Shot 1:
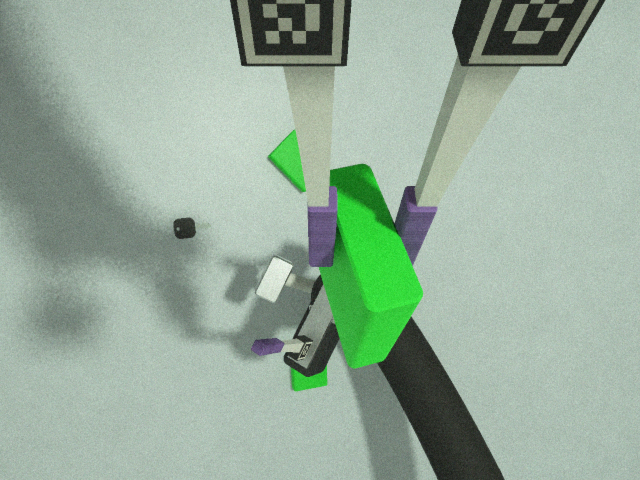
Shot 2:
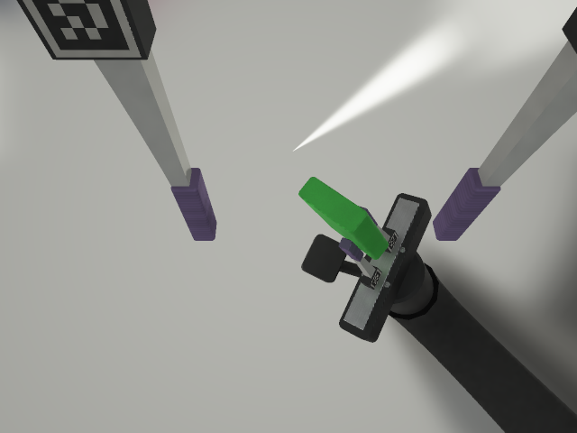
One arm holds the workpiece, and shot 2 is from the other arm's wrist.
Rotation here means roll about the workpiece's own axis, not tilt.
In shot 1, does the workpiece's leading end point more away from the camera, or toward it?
Away
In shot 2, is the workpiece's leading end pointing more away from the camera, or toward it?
Toward
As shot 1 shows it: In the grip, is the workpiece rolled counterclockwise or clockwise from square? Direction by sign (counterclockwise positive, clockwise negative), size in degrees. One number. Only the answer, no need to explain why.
15
